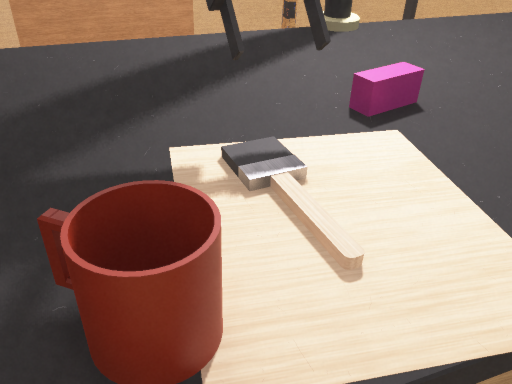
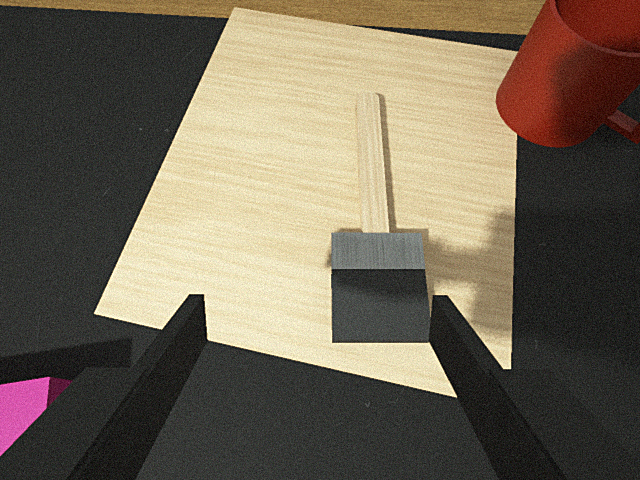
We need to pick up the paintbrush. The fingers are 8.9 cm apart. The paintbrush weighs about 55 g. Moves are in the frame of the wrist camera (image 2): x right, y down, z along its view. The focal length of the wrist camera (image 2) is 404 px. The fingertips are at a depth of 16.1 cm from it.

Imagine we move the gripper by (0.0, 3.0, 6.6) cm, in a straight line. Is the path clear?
Yes.

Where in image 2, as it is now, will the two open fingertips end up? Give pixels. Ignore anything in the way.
(239, 347) and (397, 347)
